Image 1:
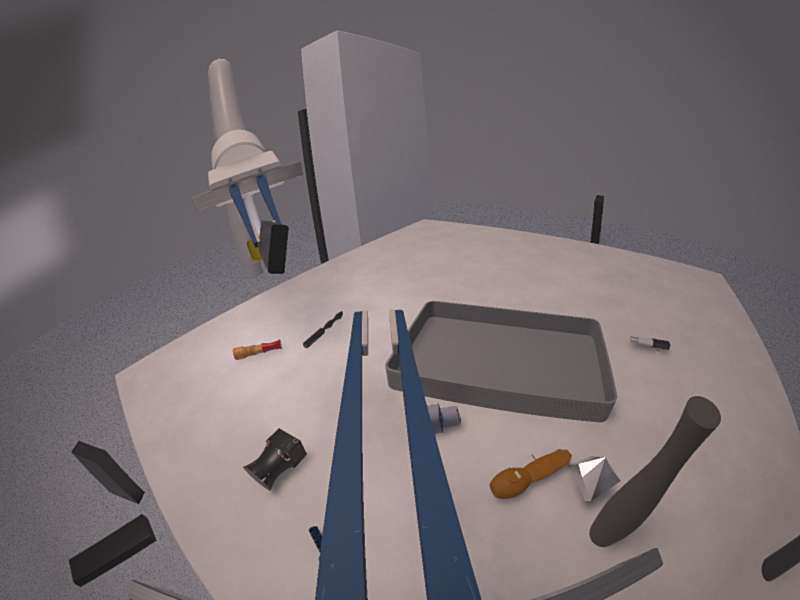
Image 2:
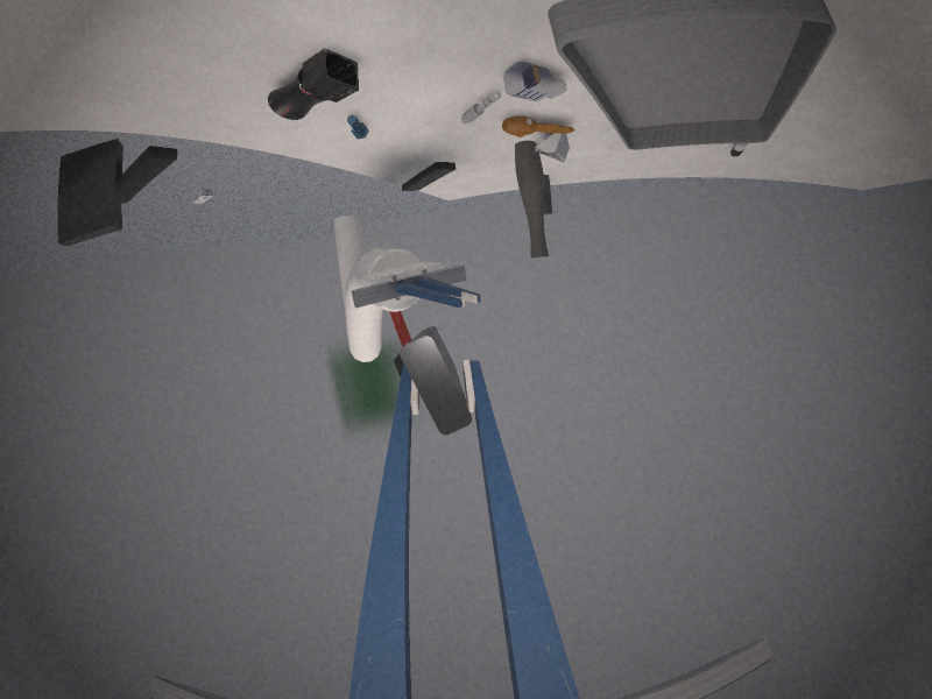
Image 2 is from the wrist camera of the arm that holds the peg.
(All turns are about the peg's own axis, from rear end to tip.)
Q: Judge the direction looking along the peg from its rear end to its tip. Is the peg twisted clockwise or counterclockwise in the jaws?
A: Counterclockwise
